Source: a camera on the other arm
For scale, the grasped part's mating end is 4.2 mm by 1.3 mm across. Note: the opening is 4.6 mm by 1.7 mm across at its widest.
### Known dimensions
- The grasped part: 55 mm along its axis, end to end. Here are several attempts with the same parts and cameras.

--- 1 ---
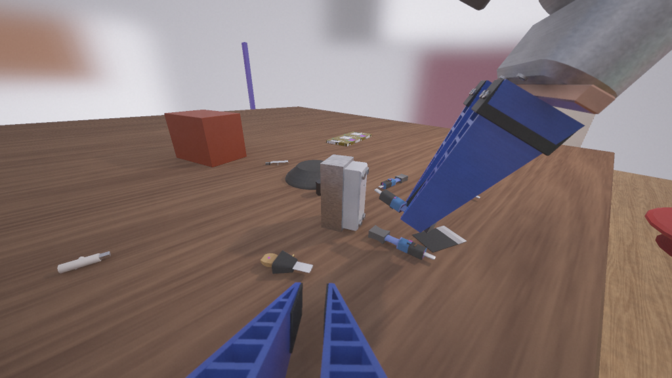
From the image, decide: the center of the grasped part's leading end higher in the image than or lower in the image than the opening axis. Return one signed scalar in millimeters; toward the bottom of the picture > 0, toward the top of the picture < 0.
2
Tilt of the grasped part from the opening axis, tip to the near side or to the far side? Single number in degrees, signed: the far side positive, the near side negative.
19
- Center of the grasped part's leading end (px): [375, 189]
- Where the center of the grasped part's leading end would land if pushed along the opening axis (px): [364, 187]
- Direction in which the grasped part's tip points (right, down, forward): [-0.66, -0.50, 0.56]

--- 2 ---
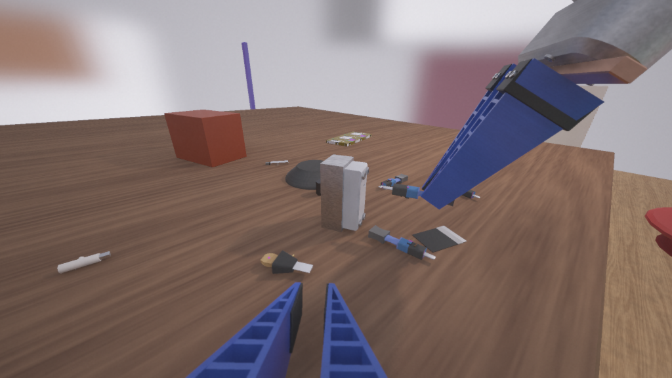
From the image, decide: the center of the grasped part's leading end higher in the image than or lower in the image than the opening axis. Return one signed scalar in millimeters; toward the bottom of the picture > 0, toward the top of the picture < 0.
-1
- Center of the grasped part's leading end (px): [383, 187]
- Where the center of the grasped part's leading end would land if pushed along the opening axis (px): [364, 184]
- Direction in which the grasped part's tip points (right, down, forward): [-0.93, -0.17, 0.32]

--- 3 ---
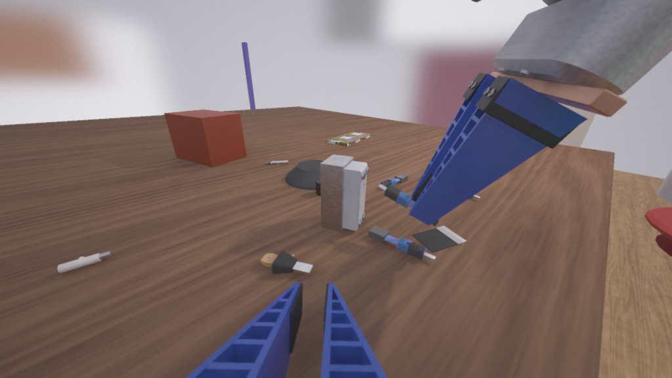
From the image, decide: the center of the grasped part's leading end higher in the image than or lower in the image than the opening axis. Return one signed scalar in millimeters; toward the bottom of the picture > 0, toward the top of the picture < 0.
-2
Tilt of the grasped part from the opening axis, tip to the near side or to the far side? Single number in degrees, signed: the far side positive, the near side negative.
10
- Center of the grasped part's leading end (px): [379, 185]
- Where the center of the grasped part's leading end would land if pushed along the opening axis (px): [365, 183]
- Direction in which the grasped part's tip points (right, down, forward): [-0.76, -0.48, 0.44]

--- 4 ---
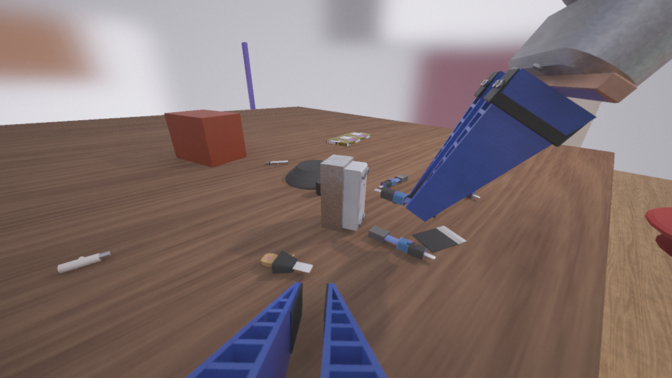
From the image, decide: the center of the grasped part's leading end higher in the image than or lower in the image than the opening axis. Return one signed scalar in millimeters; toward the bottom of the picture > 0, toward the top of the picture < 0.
2
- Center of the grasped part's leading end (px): [375, 189]
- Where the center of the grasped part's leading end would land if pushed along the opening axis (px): [364, 187]
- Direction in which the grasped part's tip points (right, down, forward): [-0.76, -0.29, 0.58]

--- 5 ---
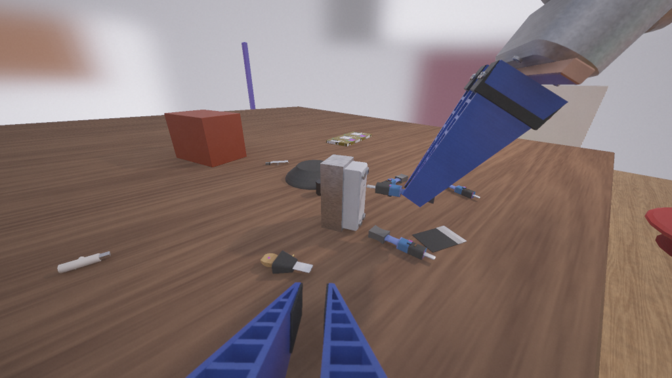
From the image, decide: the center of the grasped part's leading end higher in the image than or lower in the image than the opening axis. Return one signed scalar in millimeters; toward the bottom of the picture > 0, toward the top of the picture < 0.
0
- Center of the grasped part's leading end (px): [367, 185]
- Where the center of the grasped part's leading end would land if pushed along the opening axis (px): [364, 185]
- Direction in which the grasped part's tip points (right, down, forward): [-0.93, -0.16, 0.32]
